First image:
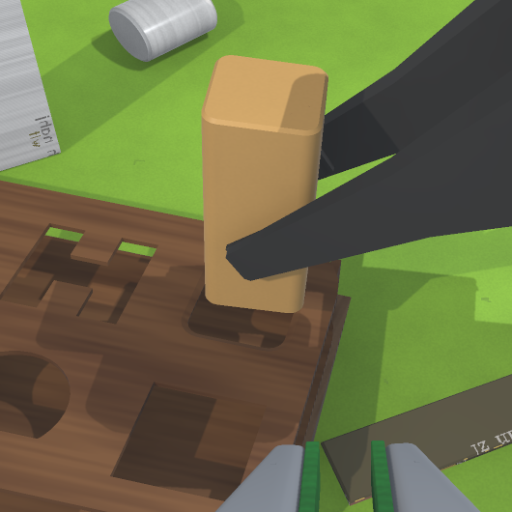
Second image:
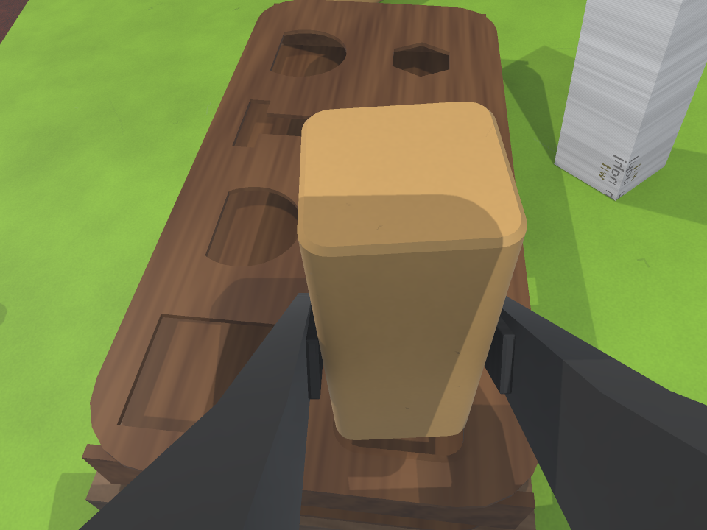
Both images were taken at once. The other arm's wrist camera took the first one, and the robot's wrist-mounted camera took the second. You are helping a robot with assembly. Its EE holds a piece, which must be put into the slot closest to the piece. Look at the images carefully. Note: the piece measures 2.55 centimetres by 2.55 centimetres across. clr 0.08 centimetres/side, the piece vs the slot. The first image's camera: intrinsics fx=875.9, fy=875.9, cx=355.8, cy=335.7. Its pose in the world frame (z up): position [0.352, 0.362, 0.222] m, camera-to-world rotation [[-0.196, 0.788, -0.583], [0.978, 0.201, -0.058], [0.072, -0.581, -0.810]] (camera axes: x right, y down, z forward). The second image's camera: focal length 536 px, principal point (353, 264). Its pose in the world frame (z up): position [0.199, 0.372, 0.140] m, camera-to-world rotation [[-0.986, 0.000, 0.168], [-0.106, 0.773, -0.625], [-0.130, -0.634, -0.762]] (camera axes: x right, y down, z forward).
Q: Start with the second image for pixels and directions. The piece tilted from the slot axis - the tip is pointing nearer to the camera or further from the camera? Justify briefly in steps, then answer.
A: If it were straight, the piece would be seen about 27° from end-on
It's seen about 26° from end-on
Its rear end leans 27 - 26 = 1° nearer to the camera, so its tip points further from the camera
So: further
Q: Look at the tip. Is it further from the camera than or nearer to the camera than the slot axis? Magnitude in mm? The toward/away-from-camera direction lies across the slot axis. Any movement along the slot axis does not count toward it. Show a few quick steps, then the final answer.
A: The second image: tip at (397, 378), slot at (404, 391)
The first image: tip at (258, 275), slot at (245, 304)
Let g be the gap along the axis, d the offset away from the second image's camera, and s the offset to the right in the second image
s ≈ -2.0 mm
In the second image it looks 2.4 mm out along the axis: 0.44 g + 0.9 d + 0.02 s = 2.4
In the first image it looks 7.8 mm out along the axis: 0.71 g + 0.25 d + 0.66 s = 7.8
Solving: g = 14.4 mm, d = -4.3 mm
So: nearer, 4.3 mm
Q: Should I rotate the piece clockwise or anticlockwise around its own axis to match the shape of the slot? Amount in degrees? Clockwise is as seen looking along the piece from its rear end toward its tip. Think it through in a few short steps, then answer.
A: Across its tip, its midline runs from (338, 380) to (455, 375)
Matched to the slot, that would run from (339, 373) to (456, 382)
So it's rolled about 8° anticlockwise
So: clockwise, 8 deg
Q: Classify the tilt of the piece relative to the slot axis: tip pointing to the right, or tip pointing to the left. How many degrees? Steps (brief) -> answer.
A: Tip at (397, 378)
50 mm back along its center line: (402, 209)
If it were straight, that would be at (421, 202)
The difference has a component of 17.0 px to the left
At about 7.62 px/mm, that's 17.0 / 7.62 = 2.2 mm
Its rear end leans asin(2.2 / 50) = 3° that way, so its tip points to the right
So: right, 3 deg
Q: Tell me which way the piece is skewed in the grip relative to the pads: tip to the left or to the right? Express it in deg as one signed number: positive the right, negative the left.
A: +3
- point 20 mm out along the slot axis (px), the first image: (245, 251)
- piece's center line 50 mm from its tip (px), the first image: (265, 120)
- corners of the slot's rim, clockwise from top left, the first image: (213, 263), (303, 282), (280, 349), (183, 328)
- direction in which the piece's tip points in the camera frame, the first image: [-0.12, 0.64, 0.76]
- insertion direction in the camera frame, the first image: [-0.10, 0.68, 0.73]
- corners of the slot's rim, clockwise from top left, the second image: (352, 335), (462, 345), (465, 456), (338, 443)
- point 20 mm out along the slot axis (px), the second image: (411, 347)
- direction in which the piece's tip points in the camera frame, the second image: [0.05, 0.61, 0.79]
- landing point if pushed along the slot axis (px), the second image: (392, 407)
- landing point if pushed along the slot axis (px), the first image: (258, 313)
